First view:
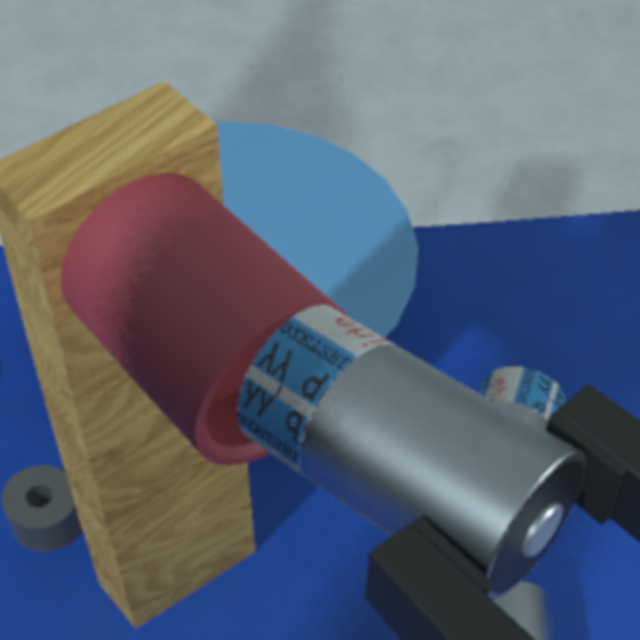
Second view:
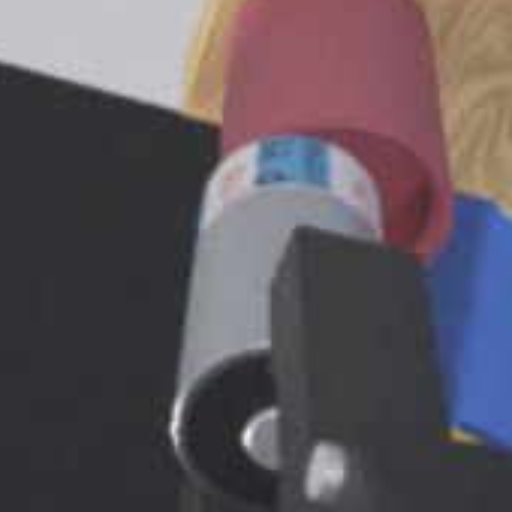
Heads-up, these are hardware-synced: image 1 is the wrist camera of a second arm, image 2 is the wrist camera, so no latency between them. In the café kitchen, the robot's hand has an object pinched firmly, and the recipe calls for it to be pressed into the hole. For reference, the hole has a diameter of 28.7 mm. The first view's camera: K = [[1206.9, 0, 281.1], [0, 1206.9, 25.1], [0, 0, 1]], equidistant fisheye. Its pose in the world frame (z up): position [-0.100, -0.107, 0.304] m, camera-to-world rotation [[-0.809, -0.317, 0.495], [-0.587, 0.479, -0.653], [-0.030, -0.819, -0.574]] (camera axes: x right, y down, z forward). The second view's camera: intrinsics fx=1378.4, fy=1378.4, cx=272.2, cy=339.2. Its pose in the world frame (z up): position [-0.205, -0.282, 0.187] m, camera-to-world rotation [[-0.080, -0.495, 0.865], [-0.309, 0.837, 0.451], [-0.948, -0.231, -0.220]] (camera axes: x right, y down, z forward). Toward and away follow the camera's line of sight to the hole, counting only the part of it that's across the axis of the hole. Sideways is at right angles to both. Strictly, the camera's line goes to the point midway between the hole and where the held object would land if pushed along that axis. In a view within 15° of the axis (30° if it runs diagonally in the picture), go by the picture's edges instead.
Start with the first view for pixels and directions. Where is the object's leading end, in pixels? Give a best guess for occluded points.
[291, 373]
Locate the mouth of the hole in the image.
[278, 388]
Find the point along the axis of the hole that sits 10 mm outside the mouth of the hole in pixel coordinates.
[315, 424]
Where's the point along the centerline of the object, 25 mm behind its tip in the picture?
[407, 447]
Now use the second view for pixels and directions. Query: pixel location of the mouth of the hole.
[335, 215]
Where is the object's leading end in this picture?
[290, 215]
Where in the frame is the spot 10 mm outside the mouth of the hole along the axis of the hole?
[337, 259]
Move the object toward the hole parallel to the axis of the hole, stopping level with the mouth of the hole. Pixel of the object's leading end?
[290, 200]
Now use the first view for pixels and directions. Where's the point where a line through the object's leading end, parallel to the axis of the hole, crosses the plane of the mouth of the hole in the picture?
[278, 361]
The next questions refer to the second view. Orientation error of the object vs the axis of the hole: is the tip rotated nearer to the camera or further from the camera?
Further
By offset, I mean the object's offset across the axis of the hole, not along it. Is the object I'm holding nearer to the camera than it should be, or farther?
It's nearer than it should be.
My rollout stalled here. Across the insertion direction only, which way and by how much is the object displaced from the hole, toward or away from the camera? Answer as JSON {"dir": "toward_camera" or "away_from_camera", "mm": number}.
{"dir": "toward_camera", "mm": 2.9}
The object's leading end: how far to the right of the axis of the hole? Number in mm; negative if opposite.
-6.6
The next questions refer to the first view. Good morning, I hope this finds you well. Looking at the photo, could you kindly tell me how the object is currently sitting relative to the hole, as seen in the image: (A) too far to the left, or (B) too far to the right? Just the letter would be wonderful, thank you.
B
